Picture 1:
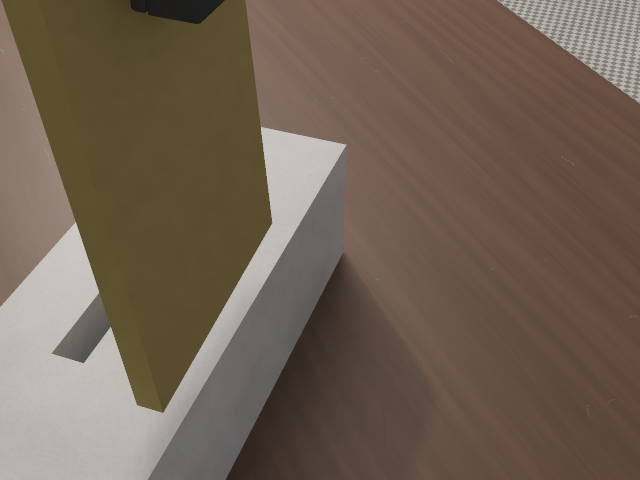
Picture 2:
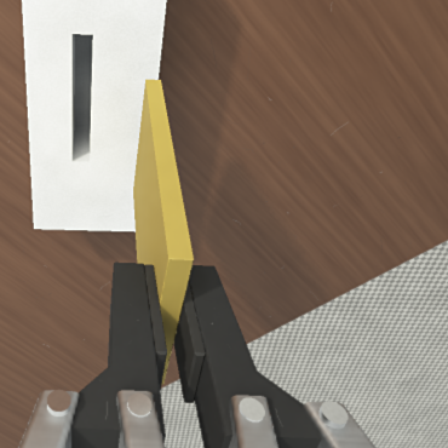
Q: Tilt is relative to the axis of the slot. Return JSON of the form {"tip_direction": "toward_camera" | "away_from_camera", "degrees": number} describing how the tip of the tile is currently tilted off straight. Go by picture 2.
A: {"tip_direction": "toward_camera", "degrees": 5}
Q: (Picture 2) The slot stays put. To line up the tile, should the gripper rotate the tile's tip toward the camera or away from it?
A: Rotate the tip 5° away from the camera.
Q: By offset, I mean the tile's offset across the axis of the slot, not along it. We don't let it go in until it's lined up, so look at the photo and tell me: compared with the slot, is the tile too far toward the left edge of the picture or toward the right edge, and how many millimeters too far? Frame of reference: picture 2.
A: Toward the right edge, 24.0 mm
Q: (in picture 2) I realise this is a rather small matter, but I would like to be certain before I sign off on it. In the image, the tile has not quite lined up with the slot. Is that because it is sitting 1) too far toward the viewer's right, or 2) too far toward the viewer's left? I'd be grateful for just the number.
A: 1
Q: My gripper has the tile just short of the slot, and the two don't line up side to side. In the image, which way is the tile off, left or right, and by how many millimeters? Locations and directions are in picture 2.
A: Right, 24.0 mm
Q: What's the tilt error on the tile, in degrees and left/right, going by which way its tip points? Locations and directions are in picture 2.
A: 2° right
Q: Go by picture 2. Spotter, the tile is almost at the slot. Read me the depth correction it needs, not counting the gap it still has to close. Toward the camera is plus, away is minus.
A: +14.3 mm
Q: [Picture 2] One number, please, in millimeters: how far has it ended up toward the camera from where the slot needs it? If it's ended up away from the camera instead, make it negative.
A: -14.3 mm
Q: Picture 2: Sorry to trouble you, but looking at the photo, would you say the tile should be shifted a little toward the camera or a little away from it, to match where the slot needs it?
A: toward
